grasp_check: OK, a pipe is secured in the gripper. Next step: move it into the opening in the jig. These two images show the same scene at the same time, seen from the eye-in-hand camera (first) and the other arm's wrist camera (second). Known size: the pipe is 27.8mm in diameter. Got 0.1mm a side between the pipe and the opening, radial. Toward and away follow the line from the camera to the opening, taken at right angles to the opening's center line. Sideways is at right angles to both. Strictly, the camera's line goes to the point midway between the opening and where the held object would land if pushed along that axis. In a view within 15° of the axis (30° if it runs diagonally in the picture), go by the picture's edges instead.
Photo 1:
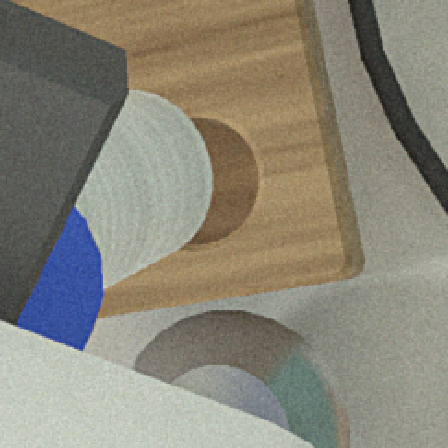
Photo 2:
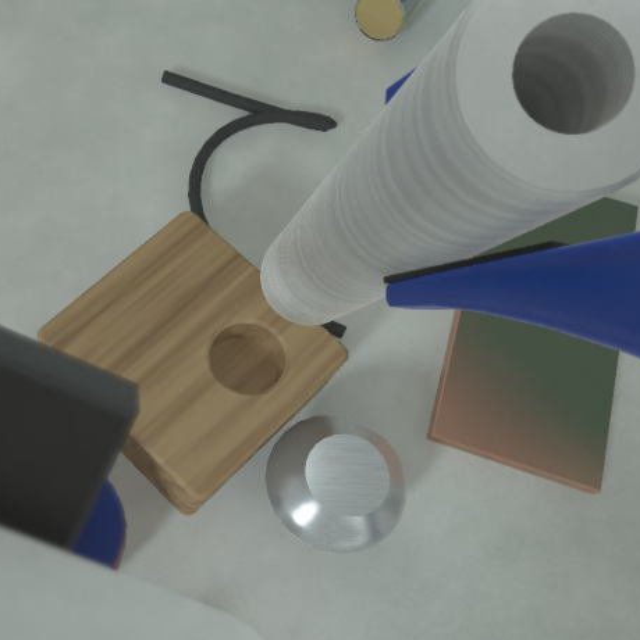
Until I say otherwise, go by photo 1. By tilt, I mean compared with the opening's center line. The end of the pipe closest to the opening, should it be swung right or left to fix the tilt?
It should be swung left.
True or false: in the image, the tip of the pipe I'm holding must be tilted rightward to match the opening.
False
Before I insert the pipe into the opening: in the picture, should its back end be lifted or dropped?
Lifted
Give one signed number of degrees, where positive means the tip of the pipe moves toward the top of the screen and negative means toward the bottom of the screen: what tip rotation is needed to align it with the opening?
-14
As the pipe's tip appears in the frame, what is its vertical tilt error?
Tip tilted up
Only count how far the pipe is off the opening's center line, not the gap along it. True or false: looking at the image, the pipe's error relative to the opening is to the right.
True
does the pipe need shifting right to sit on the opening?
no
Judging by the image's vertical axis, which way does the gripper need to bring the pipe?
Up
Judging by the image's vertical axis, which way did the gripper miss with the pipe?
Down
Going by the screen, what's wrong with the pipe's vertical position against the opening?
It's low
